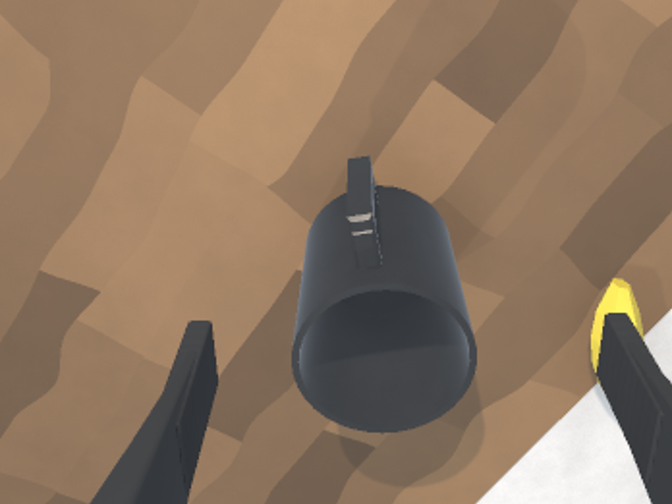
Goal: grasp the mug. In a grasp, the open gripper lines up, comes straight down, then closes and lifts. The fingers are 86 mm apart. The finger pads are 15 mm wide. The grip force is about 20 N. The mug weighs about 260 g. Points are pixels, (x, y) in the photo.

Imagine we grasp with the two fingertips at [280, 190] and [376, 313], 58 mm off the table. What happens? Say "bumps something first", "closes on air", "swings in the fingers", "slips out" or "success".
success
